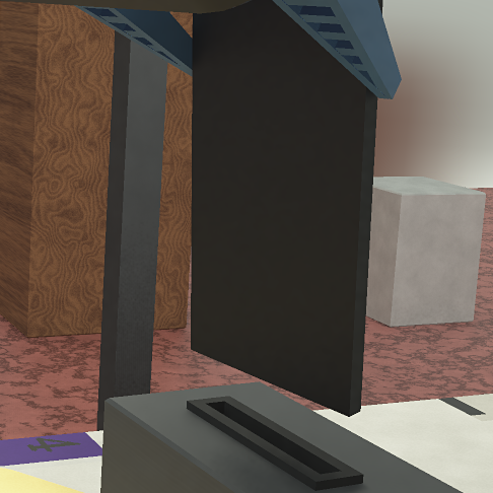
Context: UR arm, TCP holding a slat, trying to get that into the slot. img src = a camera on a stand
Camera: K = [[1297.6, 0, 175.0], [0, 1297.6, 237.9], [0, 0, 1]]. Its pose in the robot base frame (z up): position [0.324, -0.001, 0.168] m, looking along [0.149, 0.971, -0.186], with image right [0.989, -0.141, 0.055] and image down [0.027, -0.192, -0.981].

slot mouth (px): [268, 434]
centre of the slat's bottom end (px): [271, 379]
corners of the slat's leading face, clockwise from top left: [190, 350], [202, 345], [360, 412], [349, 417]
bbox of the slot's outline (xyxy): [205, 401, 341, 474]
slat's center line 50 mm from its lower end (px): [277, 155]
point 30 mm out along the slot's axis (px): [278, 300]
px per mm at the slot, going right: 4.6
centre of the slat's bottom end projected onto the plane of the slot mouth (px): [267, 434]

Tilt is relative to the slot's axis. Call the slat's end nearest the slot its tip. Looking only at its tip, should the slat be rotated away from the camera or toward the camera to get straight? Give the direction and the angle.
Toward the camera, 8.9°

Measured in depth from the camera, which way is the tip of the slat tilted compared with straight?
Away from the camera

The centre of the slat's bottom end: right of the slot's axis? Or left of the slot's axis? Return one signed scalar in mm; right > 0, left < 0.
-0.3

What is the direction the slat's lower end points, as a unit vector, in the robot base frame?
[0.07, 0.14, -0.99]

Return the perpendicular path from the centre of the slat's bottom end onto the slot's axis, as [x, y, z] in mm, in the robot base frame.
[0.3, -0.2, 0.0]

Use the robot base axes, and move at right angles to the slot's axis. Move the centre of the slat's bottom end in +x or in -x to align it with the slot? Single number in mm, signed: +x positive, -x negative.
0.3

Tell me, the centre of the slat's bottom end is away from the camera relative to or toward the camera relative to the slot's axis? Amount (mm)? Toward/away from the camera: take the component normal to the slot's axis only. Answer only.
away, 0.1 mm

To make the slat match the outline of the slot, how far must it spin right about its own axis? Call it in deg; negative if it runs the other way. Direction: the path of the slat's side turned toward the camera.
-16.2

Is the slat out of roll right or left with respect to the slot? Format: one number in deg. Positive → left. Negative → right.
-16.2
